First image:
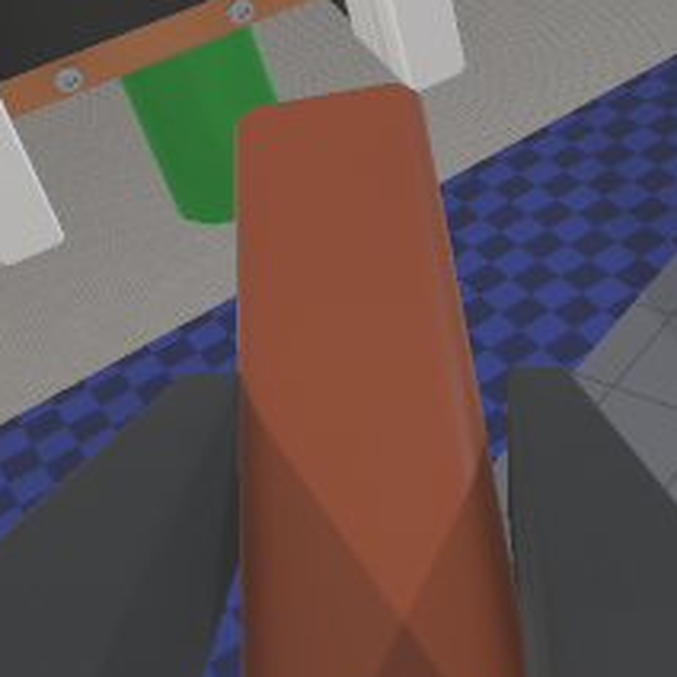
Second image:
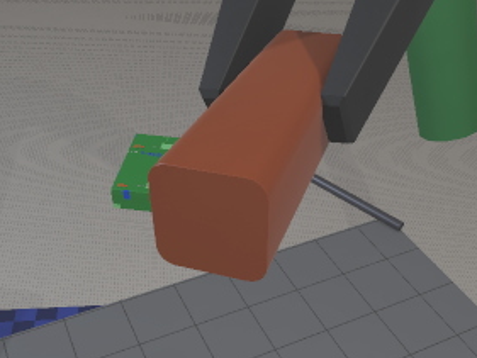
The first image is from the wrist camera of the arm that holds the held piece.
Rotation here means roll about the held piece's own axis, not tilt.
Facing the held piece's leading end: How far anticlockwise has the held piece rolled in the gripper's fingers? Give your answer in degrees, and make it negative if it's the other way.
-7
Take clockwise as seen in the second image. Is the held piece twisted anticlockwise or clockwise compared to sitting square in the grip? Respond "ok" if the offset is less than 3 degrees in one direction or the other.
clockwise
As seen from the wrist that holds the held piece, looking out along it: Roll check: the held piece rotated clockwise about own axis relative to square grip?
no
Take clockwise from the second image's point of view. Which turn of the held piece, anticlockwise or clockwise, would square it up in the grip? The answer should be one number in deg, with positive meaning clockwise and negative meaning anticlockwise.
-7
